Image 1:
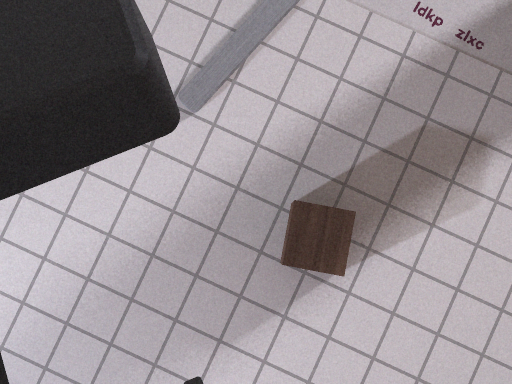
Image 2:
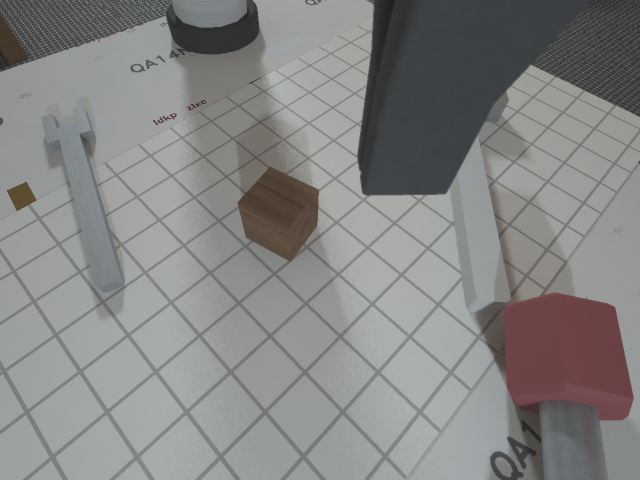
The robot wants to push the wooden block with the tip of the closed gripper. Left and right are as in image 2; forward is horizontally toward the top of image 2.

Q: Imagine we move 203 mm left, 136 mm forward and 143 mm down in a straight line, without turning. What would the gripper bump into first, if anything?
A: The wrench
